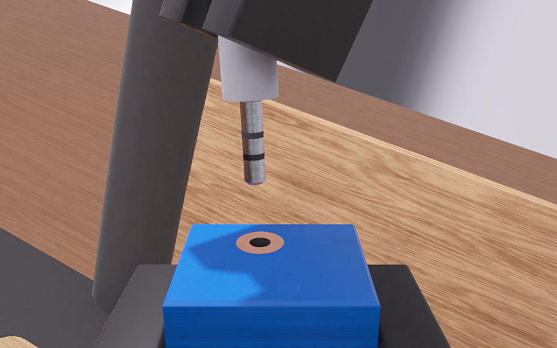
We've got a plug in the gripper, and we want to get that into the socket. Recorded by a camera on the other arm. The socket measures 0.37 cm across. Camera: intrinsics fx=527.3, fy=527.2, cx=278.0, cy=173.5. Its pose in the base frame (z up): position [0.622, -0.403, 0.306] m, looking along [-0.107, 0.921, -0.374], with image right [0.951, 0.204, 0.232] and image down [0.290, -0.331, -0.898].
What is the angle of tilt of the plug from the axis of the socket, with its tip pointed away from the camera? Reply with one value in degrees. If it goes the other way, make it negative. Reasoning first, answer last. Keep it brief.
Tip at [255, 183]
20 mm back along its center line: [248, 58]
If it were straight, that would be at [253, 58]
The difference has a component of 1.2 px away from the camera
At about 0.87 px/mm, that's 1.2 / 0.87 = 1.4 mm
Its rear end leans asin(1.4 / 20) = 4° that way, so its tip points toward the camera
Final answer: -4

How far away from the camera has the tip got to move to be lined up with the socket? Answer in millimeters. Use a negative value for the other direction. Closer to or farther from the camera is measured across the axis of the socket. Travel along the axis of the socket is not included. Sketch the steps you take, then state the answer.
Tip at [255, 183], socket at [260, 242]
Gap along the axis ≈ 11.1 mm
Pushed straight in, it lands at [256, 243]
Its miss has a component of 1.3 px toward the camera
Scale that way ≈ 2.69 px/mm
Offset = 1.3 / 2.69 = 0.5 mm
Final answer: 0.5

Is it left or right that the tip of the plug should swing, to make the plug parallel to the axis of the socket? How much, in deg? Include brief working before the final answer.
Tip at [255, 183]
20 mm back along its center line: [248, 58]
If it were straight, that would be at [253, 58]
The difference has a component of 5.1 px left
At about 6.59 px/mm, that's 5.1 / 6.59 = 0.8 mm
Its rear end leans asin(0.8 / 20) = 2° that way, so its tip points right
Final answer: left, 2 deg

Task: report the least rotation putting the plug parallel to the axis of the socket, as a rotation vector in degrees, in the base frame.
[3, 3, 1]

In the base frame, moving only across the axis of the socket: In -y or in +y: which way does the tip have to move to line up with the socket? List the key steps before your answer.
Move right ≈ 0.6 mm, along [0.94, 0.25, 0.23]
Move away from the camera ≈ 0.5 mm, along [-0.24, 0.97, -0.06]
y: 0.6 × 0.25 + 0.5 × 0.97 = 0.6 mm
Final answer: +y

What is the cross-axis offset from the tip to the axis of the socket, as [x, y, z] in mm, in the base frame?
[0.5, 0.6, 0.1]

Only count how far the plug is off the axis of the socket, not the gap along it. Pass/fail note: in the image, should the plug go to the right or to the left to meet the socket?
To the right
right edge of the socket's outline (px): [270, 242]
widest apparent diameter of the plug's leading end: 15 px
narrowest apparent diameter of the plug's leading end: 4 px
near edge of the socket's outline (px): [260, 247]
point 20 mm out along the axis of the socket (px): [258, 129]
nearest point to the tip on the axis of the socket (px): [259, 181]
